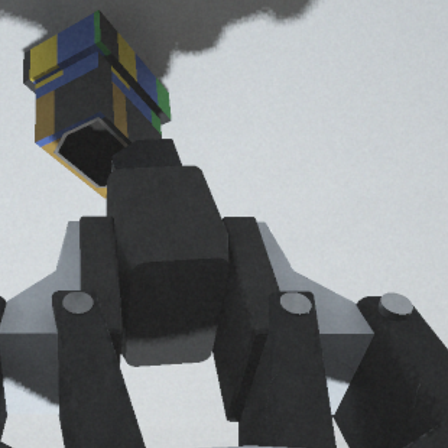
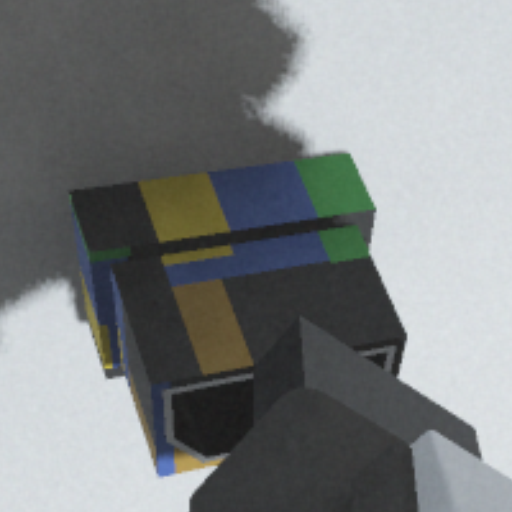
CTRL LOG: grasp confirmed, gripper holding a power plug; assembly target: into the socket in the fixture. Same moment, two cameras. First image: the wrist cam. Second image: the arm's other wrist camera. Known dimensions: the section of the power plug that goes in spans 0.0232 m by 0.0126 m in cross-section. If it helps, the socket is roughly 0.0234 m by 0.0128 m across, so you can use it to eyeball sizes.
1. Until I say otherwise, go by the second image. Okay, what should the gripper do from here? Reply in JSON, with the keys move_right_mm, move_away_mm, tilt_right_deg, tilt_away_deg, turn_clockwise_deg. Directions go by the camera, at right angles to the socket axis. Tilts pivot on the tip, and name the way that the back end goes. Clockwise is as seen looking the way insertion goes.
{"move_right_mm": -7.1, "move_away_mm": 3.6, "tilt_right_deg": 11, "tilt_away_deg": 20, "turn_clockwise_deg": -36}
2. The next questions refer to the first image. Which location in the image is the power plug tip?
(139, 186)
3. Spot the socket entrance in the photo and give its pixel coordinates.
(102, 159)
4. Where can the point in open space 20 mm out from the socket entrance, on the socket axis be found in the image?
(106, 238)
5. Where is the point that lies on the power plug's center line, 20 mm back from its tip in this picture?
(154, 243)
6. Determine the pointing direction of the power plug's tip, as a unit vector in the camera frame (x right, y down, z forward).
[-0.08, -0.68, 0.73]
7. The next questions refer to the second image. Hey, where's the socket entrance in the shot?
(279, 408)
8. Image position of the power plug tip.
(353, 413)
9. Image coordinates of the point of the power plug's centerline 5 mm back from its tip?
(356, 444)
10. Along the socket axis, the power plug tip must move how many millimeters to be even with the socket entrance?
6.2 mm
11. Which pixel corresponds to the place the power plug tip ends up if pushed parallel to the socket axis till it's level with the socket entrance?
(333, 366)
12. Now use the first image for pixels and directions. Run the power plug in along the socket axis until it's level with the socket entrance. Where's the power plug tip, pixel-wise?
(137, 162)
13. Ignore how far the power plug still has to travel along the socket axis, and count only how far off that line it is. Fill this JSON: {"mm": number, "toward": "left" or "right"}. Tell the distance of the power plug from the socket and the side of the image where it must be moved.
{"mm": 7.6, "toward": "left"}
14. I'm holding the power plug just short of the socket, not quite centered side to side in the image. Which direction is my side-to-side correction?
Leftward.
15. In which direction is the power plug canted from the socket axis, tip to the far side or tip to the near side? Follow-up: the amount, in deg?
far side, 22°
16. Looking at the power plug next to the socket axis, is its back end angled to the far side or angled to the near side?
near side
